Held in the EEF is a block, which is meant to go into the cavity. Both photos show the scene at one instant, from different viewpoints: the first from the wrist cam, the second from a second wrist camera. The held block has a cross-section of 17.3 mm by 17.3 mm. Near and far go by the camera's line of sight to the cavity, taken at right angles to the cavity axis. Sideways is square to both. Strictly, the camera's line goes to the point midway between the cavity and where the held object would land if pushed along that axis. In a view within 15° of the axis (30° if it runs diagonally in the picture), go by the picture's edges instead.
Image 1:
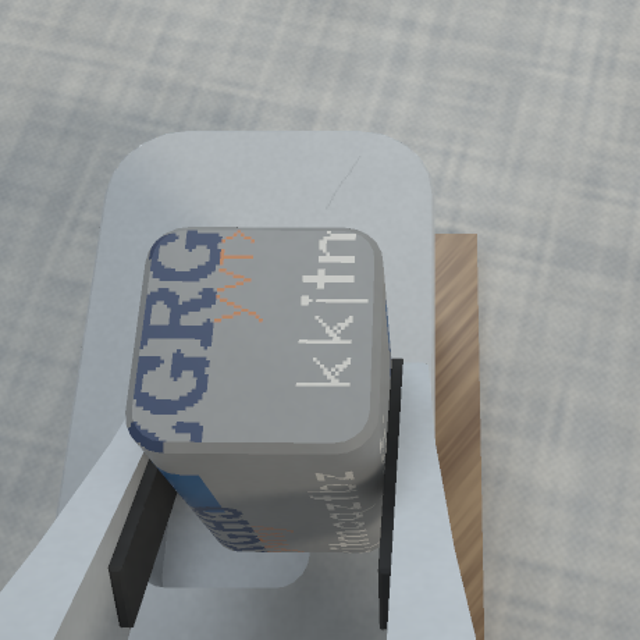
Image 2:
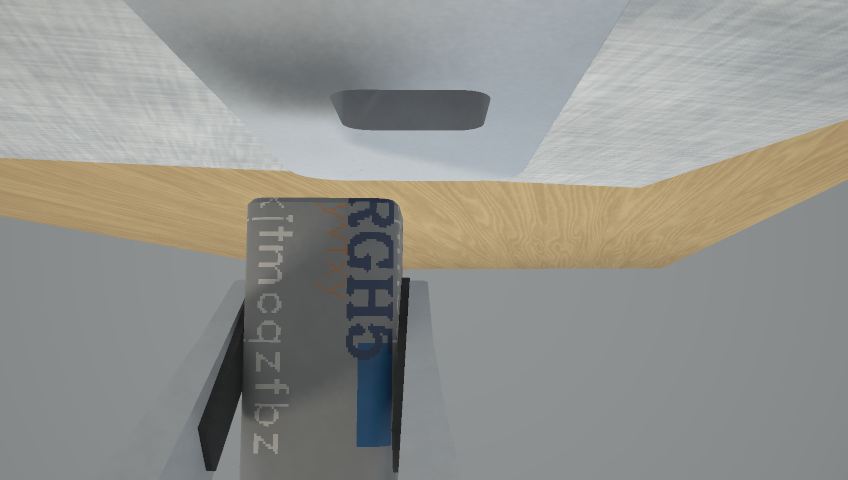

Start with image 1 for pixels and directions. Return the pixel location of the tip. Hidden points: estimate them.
(306, 464)

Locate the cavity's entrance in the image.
(226, 500)

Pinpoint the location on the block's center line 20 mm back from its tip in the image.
(280, 394)

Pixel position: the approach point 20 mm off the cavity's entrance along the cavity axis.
(188, 445)

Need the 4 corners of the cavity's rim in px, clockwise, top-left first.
(151, 419), (316, 419), (307, 588), (131, 587)

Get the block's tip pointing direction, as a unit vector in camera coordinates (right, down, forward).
[0.00, 0.42, 0.91]

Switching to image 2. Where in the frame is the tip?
(330, 207)

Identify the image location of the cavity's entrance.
(411, 112)

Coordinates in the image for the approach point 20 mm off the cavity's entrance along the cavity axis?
(410, 275)

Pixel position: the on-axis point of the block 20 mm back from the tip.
(327, 374)

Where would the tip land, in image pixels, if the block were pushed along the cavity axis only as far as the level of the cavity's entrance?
(332, 113)

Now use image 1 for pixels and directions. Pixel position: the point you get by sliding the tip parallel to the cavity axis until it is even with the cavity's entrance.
(317, 495)

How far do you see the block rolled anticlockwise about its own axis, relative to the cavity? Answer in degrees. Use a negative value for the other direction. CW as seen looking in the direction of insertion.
-0.2

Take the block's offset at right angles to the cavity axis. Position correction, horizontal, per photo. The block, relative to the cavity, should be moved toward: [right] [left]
Left

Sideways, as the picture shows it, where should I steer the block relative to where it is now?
Further left

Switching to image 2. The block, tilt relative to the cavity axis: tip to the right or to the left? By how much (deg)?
0.0°
